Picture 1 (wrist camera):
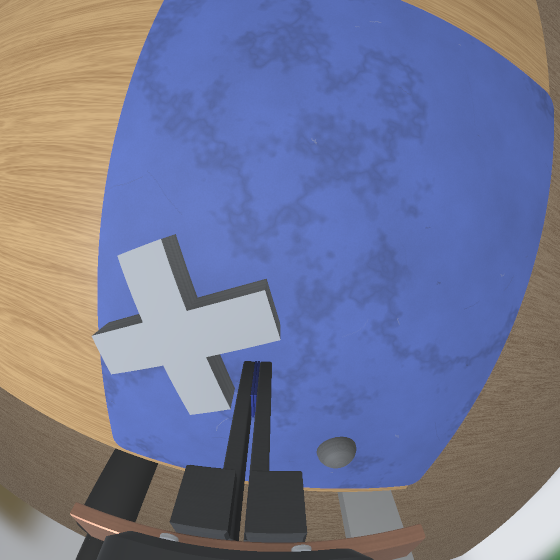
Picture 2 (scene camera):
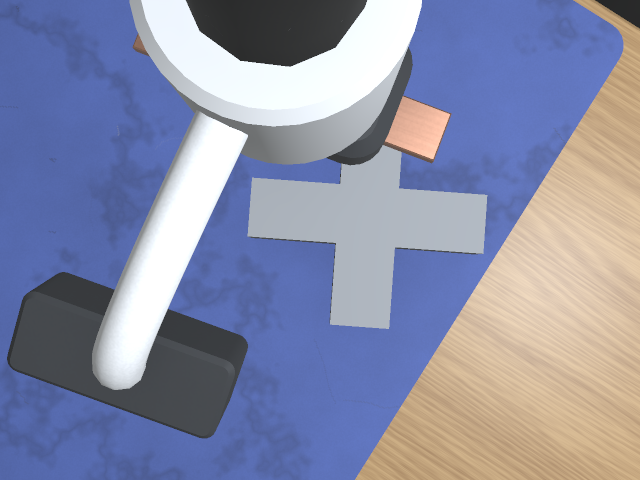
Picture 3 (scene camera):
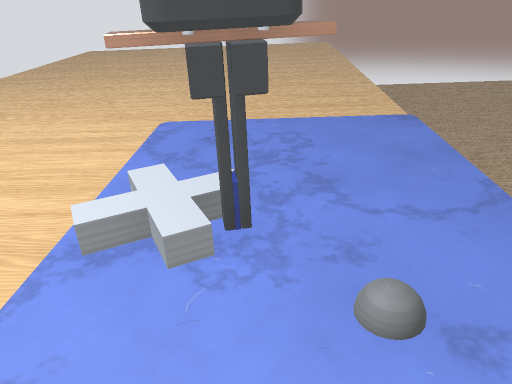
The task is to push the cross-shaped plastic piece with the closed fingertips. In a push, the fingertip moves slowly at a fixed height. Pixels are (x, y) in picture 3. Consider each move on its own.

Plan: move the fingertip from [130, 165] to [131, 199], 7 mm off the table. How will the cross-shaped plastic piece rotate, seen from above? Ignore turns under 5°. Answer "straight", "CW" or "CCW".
CCW

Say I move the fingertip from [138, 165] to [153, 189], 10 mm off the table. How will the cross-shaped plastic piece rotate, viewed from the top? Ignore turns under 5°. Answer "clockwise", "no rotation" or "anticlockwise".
no rotation

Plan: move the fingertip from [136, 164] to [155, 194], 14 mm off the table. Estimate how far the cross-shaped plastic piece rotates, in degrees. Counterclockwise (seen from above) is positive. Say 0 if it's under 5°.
0

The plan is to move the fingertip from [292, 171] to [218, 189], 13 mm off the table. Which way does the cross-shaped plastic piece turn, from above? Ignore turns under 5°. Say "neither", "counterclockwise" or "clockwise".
neither

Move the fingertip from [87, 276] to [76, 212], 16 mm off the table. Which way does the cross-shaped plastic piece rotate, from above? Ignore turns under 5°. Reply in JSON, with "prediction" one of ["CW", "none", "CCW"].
{"prediction": "CW"}

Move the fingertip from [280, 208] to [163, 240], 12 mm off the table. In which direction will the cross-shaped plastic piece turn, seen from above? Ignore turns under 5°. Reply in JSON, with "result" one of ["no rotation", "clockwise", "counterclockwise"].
{"result": "clockwise"}

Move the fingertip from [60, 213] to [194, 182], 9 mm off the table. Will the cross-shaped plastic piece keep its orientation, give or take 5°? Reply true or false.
false

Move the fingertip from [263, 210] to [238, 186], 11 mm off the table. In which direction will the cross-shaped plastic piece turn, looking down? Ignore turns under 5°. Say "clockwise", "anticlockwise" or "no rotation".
anticlockwise

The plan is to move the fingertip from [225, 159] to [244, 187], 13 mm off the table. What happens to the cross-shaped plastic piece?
It slides, and turns clockwise by about 20° (seen from above).

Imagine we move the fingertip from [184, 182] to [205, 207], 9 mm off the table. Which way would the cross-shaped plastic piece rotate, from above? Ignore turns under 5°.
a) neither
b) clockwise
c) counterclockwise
b
